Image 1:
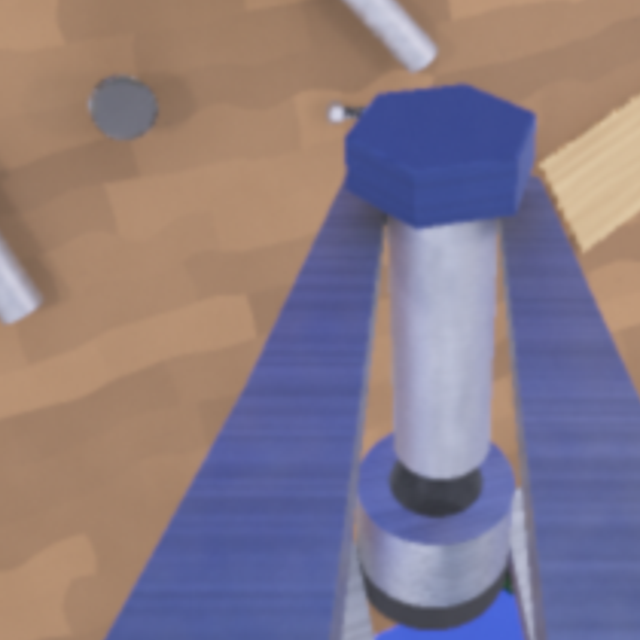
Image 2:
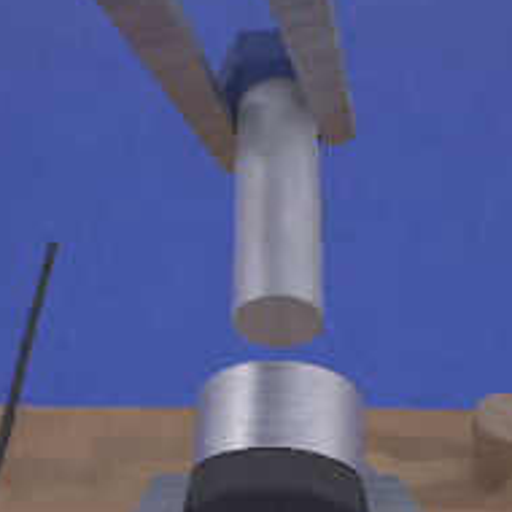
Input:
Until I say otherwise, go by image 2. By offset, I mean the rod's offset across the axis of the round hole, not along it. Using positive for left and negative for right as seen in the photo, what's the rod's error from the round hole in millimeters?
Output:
+1.3 mm

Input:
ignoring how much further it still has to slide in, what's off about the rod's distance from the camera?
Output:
it's too close

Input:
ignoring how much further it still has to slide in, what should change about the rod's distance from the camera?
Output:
make it farther

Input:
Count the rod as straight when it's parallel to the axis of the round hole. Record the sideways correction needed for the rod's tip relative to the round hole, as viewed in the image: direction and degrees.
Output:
Left, 2.6°

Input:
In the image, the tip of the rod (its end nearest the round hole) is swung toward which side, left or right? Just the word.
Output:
right
